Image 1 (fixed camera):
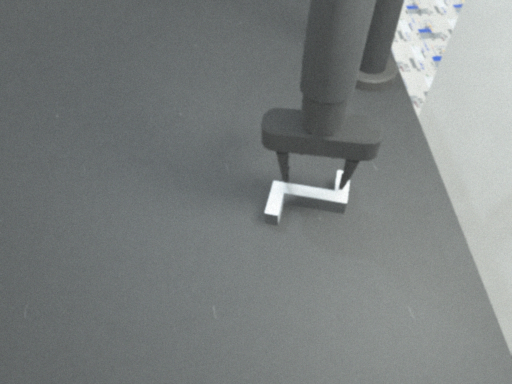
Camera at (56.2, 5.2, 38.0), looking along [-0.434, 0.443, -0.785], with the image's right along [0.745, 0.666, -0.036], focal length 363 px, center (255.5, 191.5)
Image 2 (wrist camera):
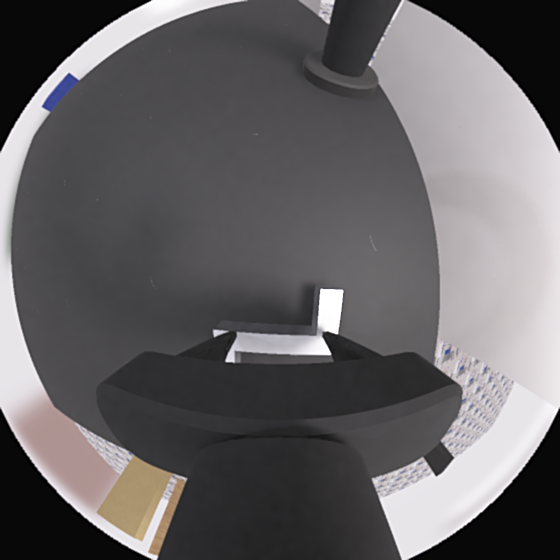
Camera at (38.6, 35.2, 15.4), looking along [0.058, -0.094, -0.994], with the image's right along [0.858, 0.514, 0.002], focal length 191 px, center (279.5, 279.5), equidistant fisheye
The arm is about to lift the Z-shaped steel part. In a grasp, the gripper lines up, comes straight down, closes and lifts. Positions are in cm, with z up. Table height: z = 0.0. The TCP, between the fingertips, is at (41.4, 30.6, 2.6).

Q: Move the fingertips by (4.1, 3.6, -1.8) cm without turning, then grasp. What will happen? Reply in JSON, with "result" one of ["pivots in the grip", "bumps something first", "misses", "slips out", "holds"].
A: {"result": "holds"}
